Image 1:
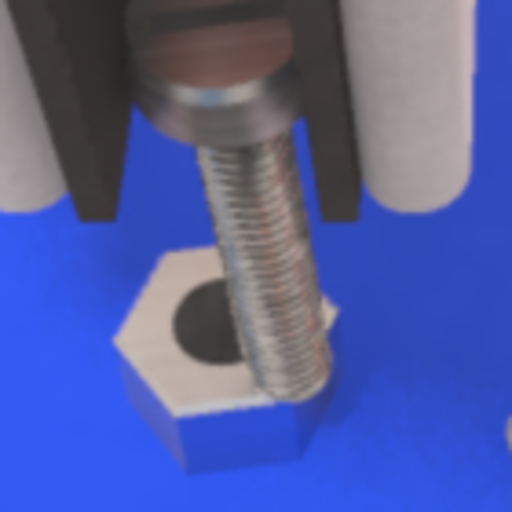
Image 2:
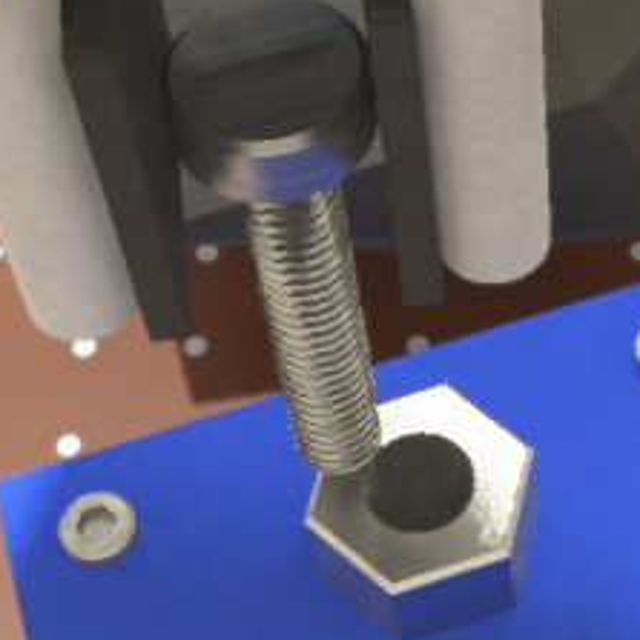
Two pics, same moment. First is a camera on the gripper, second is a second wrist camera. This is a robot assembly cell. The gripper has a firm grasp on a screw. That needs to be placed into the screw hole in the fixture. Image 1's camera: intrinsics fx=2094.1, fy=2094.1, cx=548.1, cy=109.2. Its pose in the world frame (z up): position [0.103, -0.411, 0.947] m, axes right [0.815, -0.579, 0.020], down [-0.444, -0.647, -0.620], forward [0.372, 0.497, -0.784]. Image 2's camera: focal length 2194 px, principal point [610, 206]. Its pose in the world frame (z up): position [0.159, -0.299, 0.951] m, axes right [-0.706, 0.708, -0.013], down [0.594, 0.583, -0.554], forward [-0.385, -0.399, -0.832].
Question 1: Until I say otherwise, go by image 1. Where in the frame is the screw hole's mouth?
[225, 321]
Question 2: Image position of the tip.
[290, 368]
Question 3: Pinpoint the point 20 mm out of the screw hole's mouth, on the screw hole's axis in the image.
[186, 113]
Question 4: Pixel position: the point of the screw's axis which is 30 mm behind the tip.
[226, 56]
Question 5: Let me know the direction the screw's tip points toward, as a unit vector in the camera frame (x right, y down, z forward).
[0.00, 0.59, 0.81]
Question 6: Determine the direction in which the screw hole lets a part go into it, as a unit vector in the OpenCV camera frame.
[-0.02, 0.62, 0.78]
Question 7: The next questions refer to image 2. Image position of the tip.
[339, 438]
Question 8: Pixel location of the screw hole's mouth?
[419, 482]
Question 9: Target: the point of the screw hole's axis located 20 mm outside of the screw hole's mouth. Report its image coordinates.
[384, 297]
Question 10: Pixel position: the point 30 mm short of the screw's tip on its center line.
[273, 108]
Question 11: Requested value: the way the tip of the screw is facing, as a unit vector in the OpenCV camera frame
[0.00, 0.59, 0.81]
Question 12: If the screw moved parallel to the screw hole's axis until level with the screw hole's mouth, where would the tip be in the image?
[339, 440]
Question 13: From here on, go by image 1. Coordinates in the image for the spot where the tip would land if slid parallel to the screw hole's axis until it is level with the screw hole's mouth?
[290, 370]
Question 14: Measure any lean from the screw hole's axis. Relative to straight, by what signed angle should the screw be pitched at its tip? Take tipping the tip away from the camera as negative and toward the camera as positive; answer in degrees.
+2°
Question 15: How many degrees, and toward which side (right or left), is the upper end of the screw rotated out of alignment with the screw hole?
2° to the left
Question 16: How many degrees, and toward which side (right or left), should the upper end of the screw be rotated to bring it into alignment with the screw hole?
2° to the right
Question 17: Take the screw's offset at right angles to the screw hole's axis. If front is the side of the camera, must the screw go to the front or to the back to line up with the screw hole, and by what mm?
To the back, 4.2 mm.
